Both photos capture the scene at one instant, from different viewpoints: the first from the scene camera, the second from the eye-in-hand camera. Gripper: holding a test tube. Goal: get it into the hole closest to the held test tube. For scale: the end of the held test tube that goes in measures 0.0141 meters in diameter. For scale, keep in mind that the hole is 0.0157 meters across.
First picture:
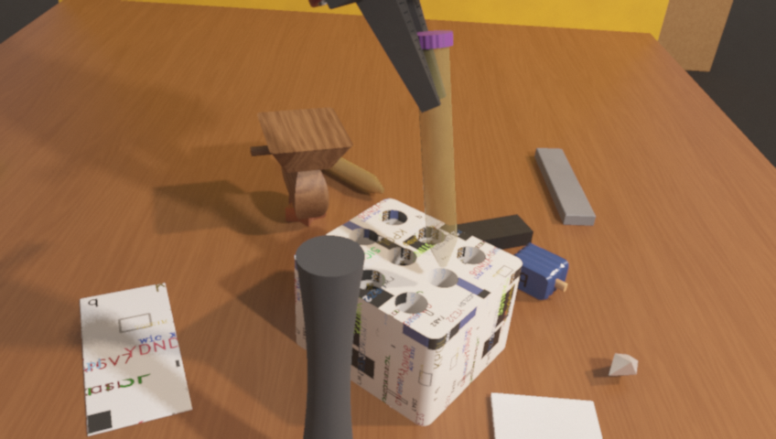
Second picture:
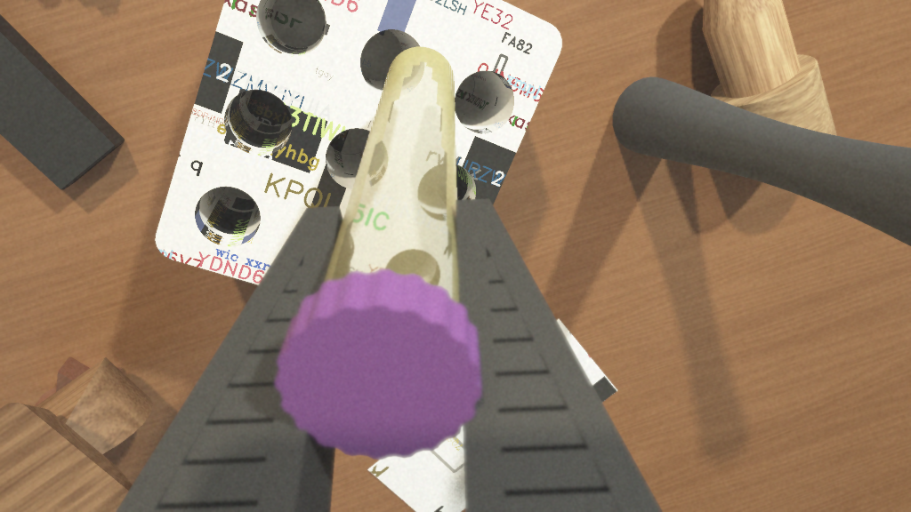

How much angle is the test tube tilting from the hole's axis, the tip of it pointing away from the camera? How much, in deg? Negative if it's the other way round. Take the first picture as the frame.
-12
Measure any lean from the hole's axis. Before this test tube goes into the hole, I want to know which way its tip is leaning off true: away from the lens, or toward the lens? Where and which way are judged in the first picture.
Toward the lens
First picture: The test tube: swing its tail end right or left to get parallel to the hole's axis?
right
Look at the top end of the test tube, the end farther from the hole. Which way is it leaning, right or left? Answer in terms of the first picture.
Left
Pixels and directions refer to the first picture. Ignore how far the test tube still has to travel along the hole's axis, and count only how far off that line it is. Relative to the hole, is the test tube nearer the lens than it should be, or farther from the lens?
Nearer
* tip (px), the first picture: [443, 265]
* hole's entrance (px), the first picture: [442, 277]
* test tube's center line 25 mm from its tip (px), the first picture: [440, 215]
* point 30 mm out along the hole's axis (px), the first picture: [448, 226]
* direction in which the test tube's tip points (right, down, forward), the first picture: [0.07, 0.93, 0.35]
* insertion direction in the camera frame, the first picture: [-0.06, 0.83, 0.55]
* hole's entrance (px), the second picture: [392, 63]
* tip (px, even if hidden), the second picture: [423, 65]
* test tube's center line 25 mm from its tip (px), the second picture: [418, 98]
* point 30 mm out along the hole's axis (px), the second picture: [408, 73]
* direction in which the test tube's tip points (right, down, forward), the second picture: [0.00, -0.52, 0.85]
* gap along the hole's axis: 1.15 cm
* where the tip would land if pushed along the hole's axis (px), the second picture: [416, 61]
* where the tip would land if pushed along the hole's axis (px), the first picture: [440, 284]
